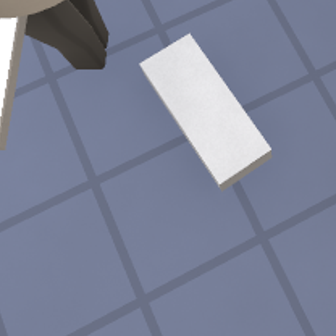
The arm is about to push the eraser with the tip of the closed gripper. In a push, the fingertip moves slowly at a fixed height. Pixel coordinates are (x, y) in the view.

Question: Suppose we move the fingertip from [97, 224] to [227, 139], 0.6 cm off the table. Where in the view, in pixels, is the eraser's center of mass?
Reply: [205, 110]

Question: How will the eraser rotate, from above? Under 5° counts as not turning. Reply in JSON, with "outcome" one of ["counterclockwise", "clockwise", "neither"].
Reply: {"outcome": "counterclockwise"}
